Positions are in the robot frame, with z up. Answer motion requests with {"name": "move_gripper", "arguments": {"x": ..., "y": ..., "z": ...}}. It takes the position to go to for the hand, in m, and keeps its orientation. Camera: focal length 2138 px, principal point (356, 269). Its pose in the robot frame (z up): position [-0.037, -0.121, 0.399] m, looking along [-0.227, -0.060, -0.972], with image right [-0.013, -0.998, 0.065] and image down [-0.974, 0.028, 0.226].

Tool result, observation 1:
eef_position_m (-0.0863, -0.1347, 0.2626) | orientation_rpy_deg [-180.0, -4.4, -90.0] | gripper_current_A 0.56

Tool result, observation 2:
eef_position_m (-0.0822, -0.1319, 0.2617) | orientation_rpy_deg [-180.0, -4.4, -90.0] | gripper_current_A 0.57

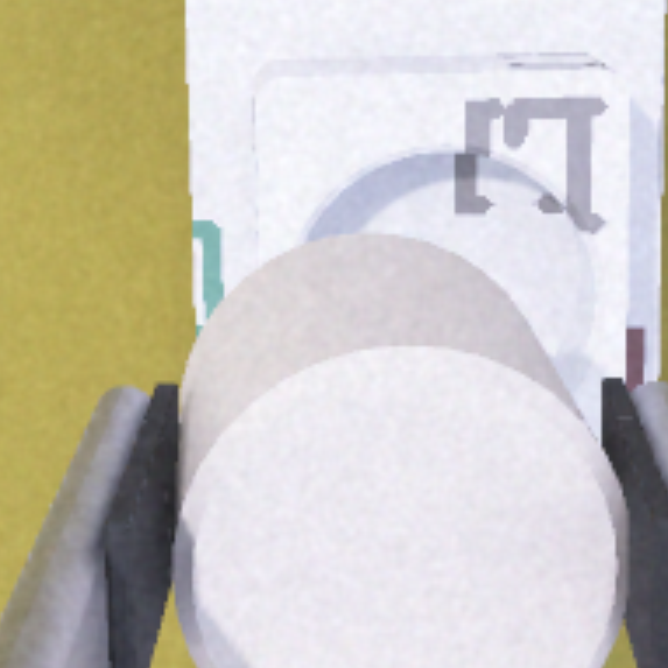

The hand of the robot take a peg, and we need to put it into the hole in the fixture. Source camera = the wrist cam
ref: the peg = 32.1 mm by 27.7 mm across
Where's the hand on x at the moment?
-0.0822 m

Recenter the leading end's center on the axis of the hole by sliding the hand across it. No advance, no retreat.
{"name": "move_gripper", "arguments": {"x": -0.0830, "y": -0.1415, "z": 0.2617}}
